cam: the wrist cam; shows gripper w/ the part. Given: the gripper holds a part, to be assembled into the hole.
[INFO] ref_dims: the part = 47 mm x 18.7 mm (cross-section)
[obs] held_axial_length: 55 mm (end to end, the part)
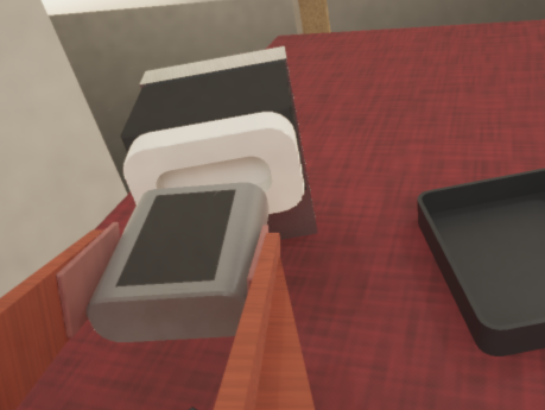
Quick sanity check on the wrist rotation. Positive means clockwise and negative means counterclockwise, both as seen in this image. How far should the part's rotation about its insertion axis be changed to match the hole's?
-3°
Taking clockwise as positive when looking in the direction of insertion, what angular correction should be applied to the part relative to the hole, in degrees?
-3°
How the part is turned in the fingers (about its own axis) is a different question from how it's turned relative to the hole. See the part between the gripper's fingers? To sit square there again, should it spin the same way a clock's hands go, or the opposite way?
It should spin the same way as a clock's hands, by 6°.
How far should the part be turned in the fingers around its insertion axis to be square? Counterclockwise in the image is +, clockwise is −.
-6°
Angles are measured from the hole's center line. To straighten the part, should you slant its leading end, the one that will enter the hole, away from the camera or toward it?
away
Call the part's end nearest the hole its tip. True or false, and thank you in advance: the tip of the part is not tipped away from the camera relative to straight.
True
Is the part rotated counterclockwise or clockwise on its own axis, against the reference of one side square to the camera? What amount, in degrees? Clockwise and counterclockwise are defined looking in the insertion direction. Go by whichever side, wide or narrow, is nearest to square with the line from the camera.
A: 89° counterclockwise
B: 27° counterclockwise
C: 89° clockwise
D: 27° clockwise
B
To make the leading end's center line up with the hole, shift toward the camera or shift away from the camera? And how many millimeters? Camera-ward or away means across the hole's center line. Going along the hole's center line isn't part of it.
Away, 6 mm
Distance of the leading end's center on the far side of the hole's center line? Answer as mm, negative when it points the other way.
-6
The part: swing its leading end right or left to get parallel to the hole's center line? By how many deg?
Left, 6°
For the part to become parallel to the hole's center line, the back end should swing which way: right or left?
Right
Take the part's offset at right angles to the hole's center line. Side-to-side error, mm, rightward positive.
-3 mm
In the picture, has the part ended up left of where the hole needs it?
Yes
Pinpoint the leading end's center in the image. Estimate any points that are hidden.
[204, 205]
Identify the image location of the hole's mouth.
[214, 183]
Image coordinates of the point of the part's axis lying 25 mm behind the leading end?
[190, 250]
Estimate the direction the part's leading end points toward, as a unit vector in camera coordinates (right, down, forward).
[0.01, -0.62, 0.79]
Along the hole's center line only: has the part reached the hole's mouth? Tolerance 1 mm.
No
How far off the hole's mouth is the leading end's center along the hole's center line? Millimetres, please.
26 mm
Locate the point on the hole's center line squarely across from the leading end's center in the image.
[210, 220]
